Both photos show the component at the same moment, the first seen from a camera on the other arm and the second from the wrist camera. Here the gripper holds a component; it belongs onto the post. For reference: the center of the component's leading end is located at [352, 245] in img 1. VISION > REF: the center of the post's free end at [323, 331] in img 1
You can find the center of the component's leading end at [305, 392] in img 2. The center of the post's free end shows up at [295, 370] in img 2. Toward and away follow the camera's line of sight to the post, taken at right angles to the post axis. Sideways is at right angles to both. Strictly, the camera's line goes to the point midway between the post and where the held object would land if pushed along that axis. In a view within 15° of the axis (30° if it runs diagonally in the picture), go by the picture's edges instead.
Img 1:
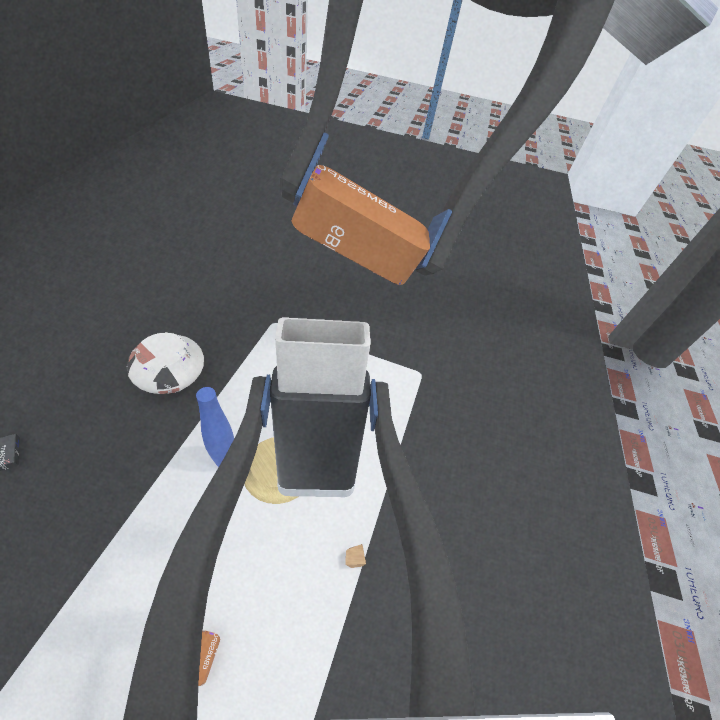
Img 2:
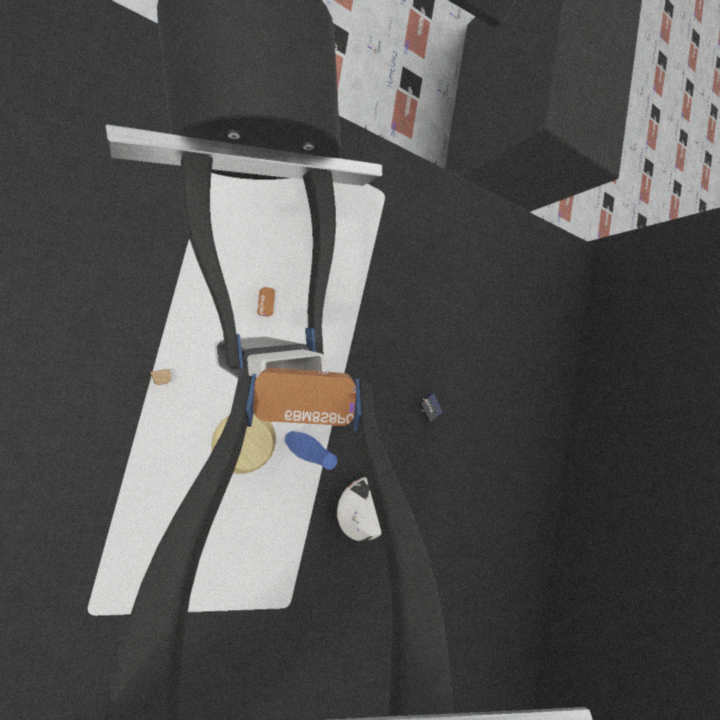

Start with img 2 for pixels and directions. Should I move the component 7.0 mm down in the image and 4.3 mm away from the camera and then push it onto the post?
No. That move goes the wrong way. Swing the component's tail end 10 deg up in the image and 21 deg away from the camera, pivoting on its leading end. Roll it 8 deg counterclockwise, as seen from its tail end. Shift the component 7.0 mm up in the image and 4.3 mm away from the camera. Then slide it straight on.
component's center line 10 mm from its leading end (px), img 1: [368, 215]
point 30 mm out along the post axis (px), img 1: [327, 250]
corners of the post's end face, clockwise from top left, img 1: [278, 317], [368, 322], [370, 346], [274, 341]
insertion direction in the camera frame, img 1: [-0.09, 0.71, 0.70]
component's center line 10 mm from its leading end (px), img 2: [305, 398]
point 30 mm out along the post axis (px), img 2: [321, 380]
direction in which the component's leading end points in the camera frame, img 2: [-0.11, -0.14, 0.98]
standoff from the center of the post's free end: 30.2 mm
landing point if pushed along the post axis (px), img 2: [281, 380]
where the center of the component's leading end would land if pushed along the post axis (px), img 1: [344, 325]
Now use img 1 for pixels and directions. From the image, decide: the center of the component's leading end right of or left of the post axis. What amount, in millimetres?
right, 7.0 mm
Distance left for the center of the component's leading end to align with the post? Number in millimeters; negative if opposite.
7.0
